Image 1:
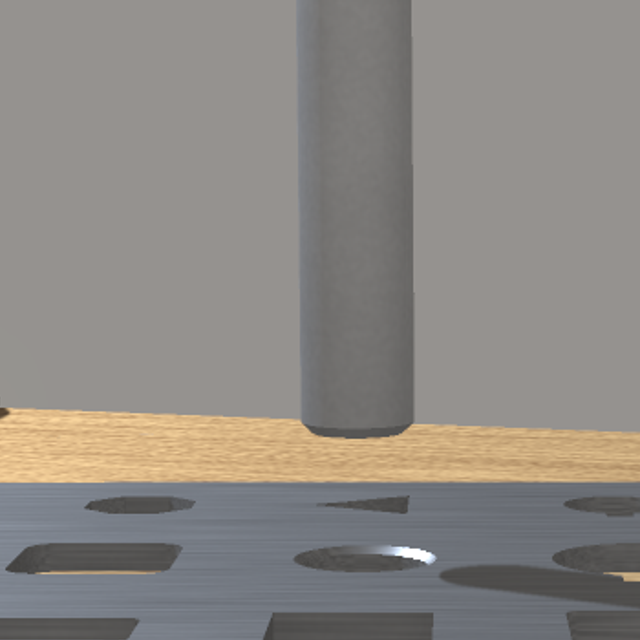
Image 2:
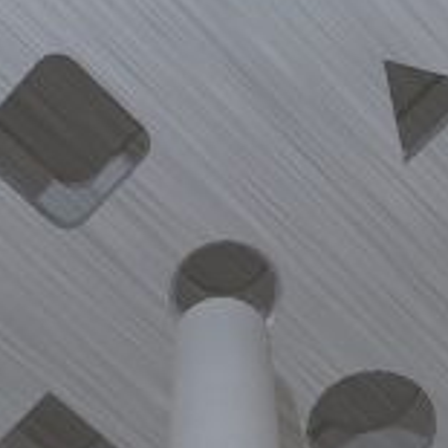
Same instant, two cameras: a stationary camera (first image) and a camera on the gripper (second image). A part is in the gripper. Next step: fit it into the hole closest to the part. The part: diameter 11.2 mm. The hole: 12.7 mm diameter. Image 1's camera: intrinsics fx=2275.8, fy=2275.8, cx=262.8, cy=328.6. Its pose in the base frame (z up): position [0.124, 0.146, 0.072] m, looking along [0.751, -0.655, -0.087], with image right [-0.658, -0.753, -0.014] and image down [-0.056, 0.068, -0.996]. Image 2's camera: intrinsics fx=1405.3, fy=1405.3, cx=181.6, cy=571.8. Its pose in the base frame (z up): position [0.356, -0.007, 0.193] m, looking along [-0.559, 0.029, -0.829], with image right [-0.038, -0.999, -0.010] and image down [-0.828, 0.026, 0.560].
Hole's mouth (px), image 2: (226, 295)
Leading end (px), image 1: (357, 432)
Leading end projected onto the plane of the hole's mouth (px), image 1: (359, 559)
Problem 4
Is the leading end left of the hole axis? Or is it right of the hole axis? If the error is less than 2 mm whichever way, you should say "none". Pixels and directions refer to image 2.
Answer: none
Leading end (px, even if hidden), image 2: (221, 338)
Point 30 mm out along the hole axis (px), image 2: (230, 406)
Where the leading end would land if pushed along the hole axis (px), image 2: (220, 295)
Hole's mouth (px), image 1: (364, 558)
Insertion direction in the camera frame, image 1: [0.01, 1.00, 0.09]
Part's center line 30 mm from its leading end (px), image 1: (354, 127)
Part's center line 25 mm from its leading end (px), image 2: (224, 442)
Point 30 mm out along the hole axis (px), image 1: (361, 257)
